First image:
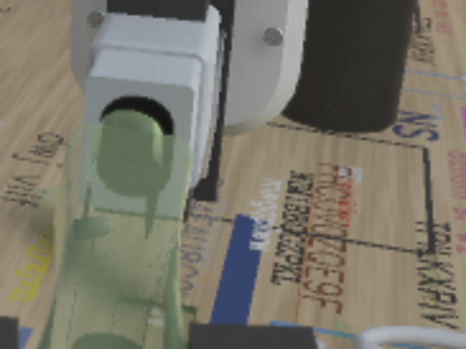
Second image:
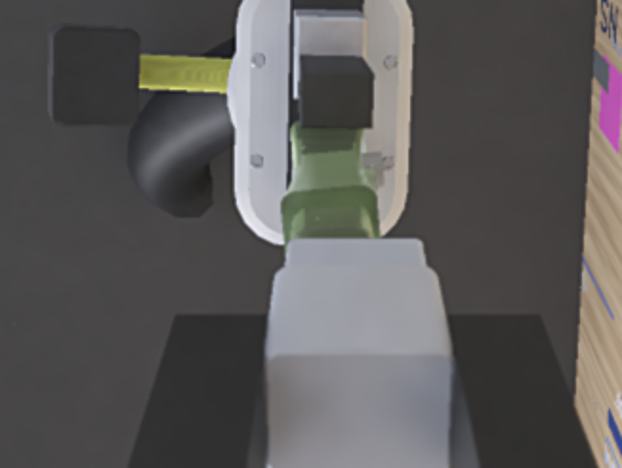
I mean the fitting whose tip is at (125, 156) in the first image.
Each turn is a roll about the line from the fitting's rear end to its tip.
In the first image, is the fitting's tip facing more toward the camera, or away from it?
Away

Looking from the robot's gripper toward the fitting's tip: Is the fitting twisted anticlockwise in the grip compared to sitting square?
No
